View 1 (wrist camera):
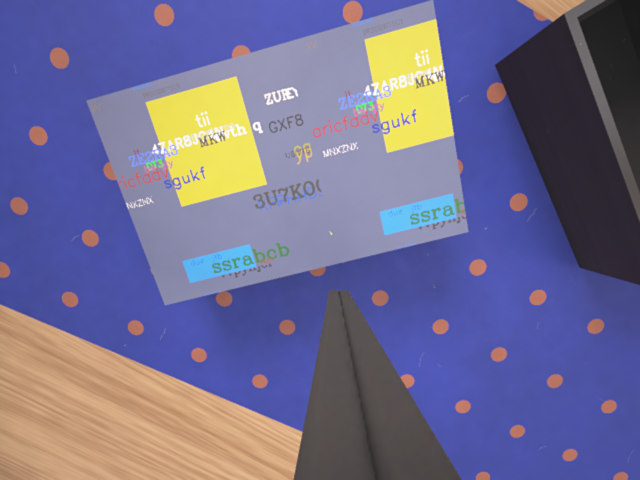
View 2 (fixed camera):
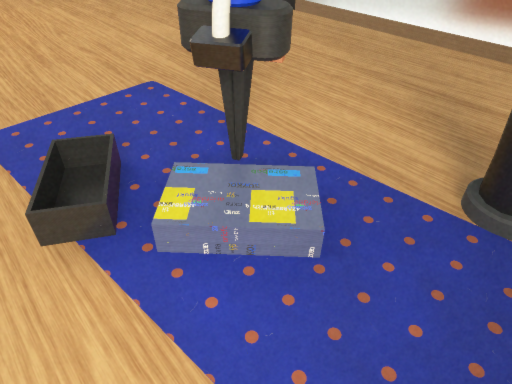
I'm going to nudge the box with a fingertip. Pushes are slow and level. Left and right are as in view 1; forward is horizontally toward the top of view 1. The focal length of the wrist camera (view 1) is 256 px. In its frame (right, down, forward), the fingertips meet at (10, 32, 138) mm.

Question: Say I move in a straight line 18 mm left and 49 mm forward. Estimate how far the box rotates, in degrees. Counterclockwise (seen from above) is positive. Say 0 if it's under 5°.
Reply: 0

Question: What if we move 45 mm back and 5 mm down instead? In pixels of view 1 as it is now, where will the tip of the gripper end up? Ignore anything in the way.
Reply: (337, 367)

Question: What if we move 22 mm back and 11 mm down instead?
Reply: (336, 326)

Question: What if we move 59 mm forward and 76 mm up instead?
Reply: (365, 182)

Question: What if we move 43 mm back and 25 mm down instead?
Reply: (335, 346)
